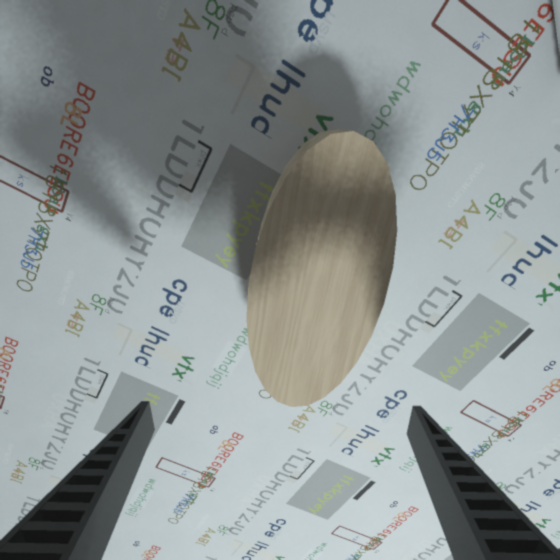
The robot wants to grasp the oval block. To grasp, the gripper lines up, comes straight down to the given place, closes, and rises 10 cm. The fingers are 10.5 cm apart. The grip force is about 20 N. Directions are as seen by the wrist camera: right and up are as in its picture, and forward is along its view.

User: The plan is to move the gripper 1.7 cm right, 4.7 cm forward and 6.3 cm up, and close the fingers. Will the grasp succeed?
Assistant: Yes.
